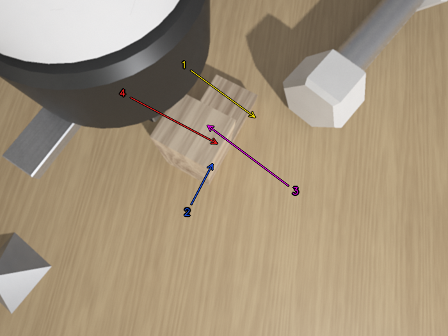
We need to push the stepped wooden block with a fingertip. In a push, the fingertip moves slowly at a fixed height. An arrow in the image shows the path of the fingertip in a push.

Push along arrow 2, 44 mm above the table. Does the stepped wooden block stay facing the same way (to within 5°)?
No.
